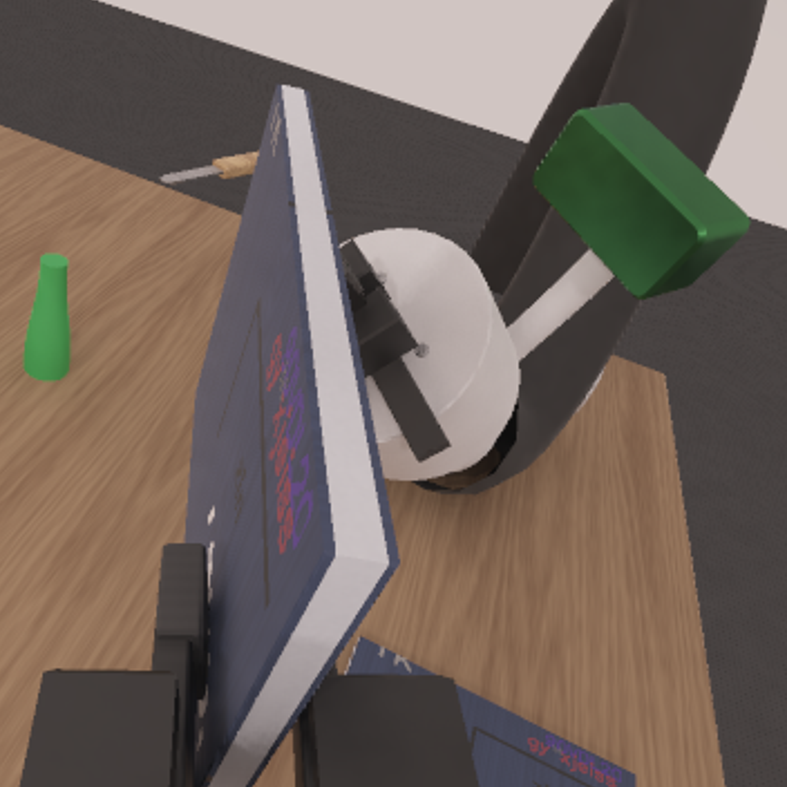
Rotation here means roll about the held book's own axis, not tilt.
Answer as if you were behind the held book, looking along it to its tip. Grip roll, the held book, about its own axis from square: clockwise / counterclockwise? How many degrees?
14.6° clockwise
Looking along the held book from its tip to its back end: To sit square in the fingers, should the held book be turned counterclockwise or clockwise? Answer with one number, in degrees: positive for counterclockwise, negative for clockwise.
-14.6
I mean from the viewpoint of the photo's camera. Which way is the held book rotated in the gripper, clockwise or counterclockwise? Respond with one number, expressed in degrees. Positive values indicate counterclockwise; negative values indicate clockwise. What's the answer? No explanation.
-14.6
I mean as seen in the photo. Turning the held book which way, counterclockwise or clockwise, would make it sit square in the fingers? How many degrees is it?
14.6° counterclockwise
